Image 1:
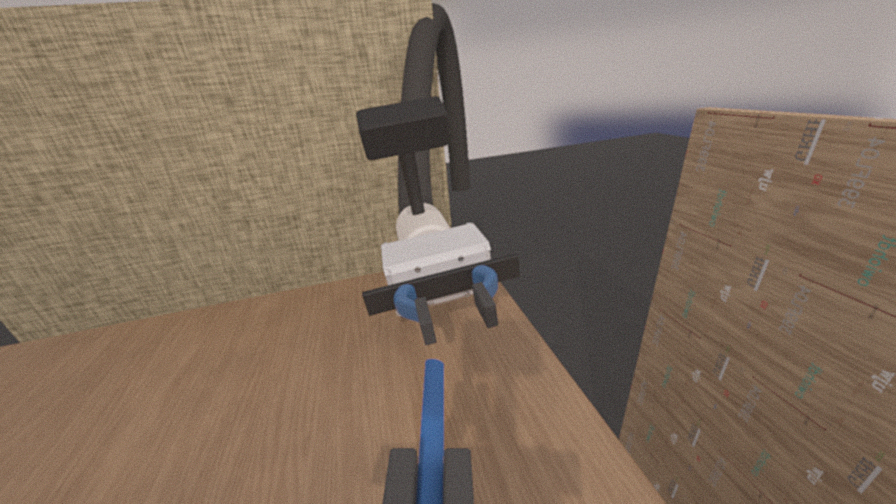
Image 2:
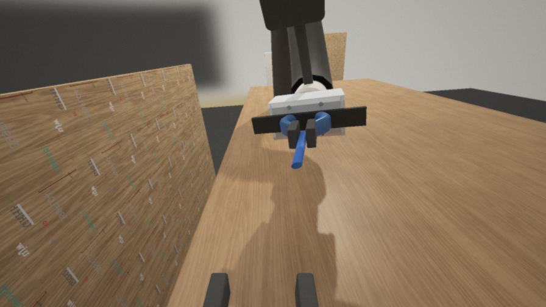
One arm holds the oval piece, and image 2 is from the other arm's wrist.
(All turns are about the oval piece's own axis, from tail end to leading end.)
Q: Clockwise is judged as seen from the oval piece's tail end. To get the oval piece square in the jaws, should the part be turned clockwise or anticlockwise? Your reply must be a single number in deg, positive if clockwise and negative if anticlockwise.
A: -19.3

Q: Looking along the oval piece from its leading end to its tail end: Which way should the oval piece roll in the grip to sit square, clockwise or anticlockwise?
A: Clockwise

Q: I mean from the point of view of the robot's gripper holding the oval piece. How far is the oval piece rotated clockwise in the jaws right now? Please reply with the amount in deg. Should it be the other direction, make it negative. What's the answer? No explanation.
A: 19.3
